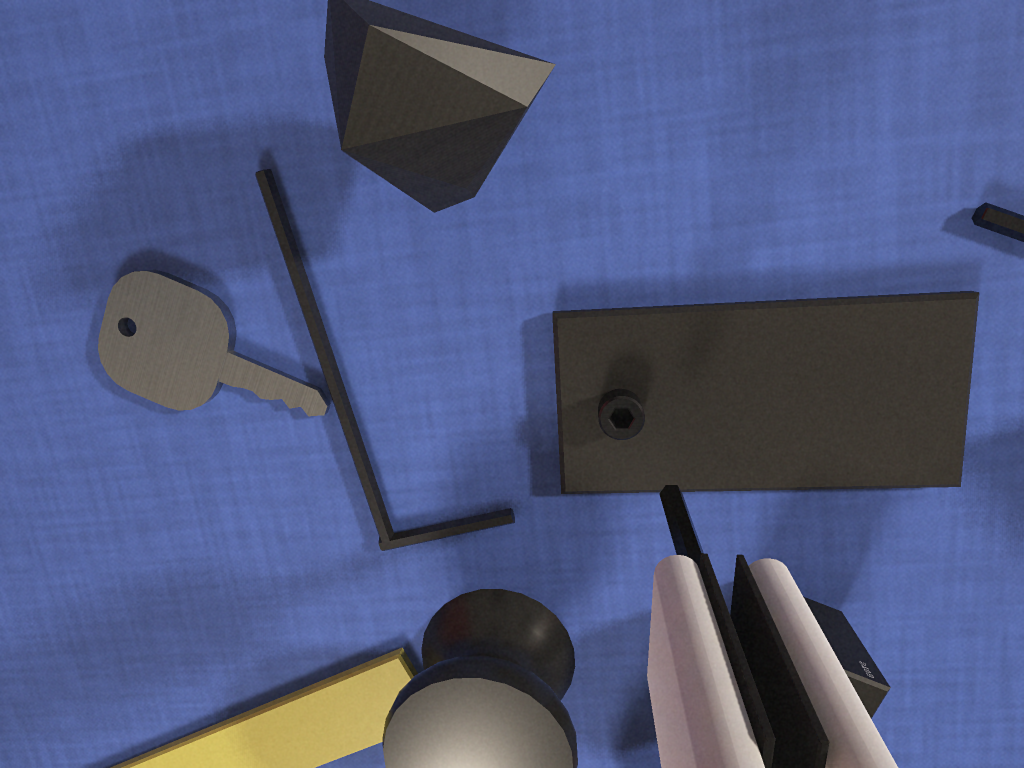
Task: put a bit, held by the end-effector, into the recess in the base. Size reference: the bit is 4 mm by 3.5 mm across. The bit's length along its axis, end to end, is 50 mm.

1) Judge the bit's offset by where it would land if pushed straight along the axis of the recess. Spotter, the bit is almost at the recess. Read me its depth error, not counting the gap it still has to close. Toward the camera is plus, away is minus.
-12.3 mm
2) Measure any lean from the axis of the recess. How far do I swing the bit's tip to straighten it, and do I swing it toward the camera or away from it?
3.3°, away from the camera
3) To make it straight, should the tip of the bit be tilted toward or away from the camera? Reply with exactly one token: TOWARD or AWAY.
AWAY
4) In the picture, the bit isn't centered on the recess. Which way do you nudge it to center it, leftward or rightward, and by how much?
Leftward, 5.2 mm
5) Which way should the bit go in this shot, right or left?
It should go left.
